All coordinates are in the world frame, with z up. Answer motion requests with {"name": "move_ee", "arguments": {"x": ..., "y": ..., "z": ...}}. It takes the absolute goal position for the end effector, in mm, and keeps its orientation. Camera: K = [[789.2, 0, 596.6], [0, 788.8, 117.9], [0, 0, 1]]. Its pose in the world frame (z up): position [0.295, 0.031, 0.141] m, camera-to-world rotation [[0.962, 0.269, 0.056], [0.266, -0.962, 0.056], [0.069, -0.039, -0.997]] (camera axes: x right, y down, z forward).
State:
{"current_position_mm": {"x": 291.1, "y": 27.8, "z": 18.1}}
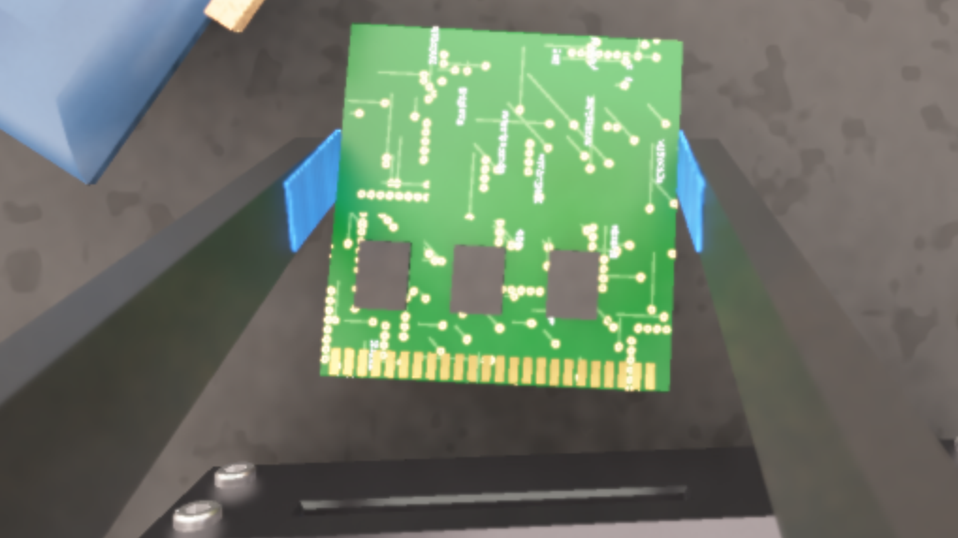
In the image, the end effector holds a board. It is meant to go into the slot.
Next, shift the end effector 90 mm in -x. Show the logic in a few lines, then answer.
Now at {"x": 291.1, "y": 27.8, "z": 18.1}
Move by {"x": -90.0, "y": 0.0, "z": 0.0}
x: 291.1 - 90.0 = 201.1
y: 27.8 + 0.0 = 27.8
z: 18.1 + 0.0 = 18.1
Answer: {"name": "move_ee", "arguments": {"x": 201.1, "y": 27.8, "z": 18.1}}
